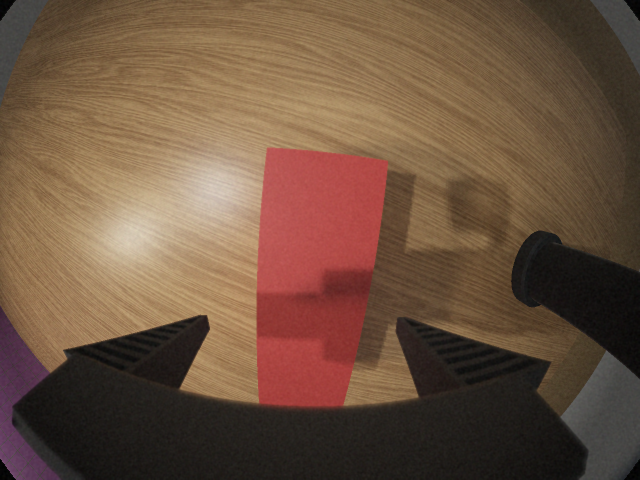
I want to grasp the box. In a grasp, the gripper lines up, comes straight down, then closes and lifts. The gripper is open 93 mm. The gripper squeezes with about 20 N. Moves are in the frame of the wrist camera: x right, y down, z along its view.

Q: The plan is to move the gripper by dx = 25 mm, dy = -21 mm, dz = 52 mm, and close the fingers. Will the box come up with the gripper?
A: No.
